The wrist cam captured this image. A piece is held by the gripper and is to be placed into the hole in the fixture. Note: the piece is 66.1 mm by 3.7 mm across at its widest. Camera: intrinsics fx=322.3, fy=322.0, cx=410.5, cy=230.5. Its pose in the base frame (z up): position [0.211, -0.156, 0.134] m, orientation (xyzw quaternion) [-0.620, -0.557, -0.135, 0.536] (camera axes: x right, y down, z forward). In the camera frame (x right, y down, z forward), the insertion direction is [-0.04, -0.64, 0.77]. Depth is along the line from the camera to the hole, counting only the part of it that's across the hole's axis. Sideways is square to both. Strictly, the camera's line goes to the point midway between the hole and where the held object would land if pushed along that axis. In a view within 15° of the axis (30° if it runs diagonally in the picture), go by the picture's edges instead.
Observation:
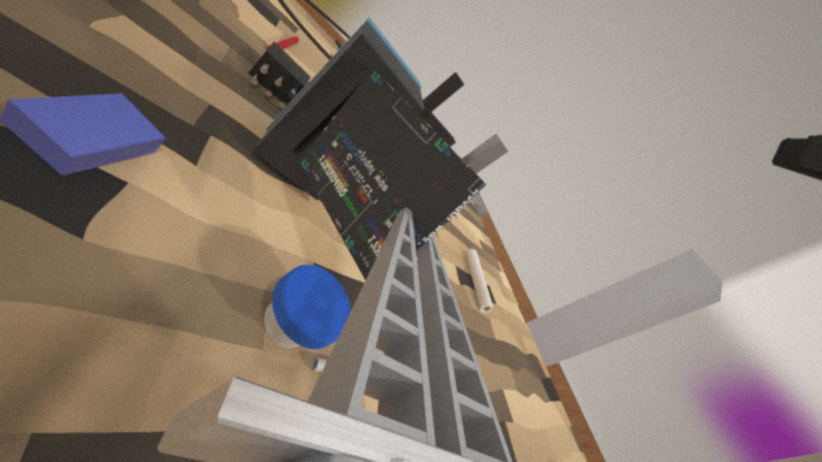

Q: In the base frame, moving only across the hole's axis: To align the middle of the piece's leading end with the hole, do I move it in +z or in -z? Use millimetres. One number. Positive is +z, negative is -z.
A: -6.9
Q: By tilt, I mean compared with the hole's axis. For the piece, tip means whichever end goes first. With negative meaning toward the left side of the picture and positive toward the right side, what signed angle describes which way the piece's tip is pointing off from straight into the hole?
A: -32°
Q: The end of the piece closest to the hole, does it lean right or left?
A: It leans left.
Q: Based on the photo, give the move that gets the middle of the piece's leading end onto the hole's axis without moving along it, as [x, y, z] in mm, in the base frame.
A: [-0.3, -0.5, -6.9]
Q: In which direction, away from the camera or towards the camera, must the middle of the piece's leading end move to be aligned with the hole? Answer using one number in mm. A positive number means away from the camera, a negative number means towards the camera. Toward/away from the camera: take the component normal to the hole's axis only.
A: 6.2
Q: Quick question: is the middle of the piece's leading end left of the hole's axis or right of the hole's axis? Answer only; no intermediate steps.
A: Right
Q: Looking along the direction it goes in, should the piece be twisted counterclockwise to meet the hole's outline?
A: No.
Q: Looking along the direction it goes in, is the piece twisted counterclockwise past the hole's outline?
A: Yes.
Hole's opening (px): (329, 119)
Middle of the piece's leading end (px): (336, 118)
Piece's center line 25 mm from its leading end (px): (355, 144)
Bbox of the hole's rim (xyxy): [291, 76, 373, 156]
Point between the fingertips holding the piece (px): (415, 221)
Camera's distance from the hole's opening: 20.6 cm
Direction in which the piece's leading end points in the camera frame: [-0.50, -0.71, 0.50]
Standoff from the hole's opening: 10.0 mm
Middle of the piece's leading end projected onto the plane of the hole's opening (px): (338, 112)
